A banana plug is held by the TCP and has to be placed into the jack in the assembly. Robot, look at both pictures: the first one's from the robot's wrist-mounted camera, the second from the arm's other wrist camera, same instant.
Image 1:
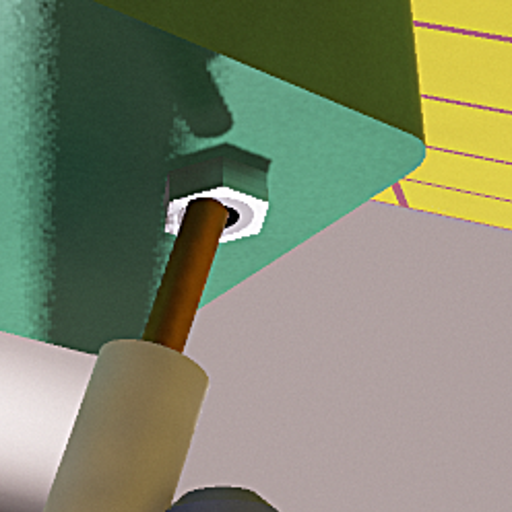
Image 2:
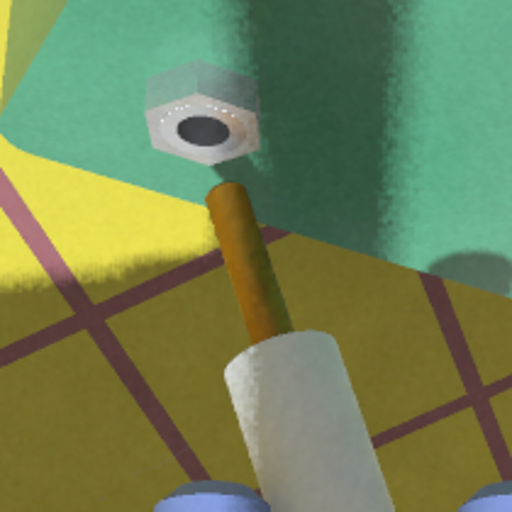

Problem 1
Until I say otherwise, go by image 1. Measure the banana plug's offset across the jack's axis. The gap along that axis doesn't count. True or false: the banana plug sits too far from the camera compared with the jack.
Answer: False
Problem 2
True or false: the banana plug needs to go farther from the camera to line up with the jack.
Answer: True
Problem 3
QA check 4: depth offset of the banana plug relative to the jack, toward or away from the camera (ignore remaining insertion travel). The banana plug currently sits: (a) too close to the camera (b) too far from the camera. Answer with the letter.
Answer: a
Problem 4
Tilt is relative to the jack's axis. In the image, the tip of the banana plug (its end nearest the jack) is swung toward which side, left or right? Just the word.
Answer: right
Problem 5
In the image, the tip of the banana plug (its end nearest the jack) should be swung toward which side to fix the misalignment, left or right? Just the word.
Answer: left
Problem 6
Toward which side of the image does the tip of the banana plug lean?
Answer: Right
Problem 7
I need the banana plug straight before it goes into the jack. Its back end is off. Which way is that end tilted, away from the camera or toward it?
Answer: Toward the camera.
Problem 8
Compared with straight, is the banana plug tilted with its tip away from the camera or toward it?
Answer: It's tilted with its tip away from the camera.
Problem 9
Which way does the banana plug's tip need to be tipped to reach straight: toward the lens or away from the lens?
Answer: Toward the lens, by 3.2°.
